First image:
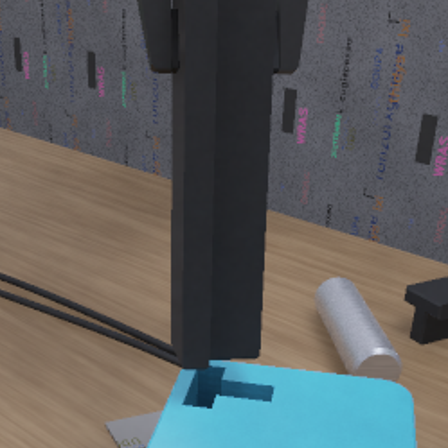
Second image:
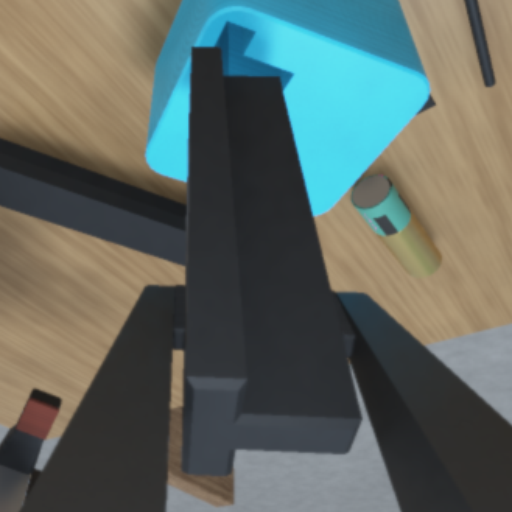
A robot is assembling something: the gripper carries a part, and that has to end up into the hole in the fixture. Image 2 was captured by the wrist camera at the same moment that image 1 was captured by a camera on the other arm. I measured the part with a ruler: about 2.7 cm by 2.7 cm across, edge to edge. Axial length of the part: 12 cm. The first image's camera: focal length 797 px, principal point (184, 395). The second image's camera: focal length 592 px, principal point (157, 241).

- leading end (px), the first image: (216, 356)
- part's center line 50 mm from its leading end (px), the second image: (243, 181)
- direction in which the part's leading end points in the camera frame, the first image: [-0.01, 0.93, 0.36]
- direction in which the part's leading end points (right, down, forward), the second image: [0.05, -0.65, 0.76]
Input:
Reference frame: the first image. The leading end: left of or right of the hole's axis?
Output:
left
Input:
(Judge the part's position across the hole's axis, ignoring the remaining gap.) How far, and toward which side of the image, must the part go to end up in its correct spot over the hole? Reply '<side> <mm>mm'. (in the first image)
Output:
right 5mm
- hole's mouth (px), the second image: (248, 72)
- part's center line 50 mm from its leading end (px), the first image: (220, 202)
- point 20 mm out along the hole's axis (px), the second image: (250, 112)
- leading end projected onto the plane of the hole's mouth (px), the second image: (232, 66)
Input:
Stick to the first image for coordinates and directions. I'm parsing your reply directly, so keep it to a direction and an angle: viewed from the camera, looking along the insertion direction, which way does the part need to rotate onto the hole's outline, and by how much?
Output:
clockwise 20°
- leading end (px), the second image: (233, 88)
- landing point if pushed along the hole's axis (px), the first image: (215, 386)
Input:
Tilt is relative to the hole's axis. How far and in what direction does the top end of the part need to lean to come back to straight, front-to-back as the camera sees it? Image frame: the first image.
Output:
10° toward the camera
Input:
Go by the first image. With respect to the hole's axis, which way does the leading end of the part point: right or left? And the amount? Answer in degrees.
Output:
right, 1 degree
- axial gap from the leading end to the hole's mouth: 11 mm
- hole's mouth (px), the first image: (231, 388)
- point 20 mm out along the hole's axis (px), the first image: (234, 335)
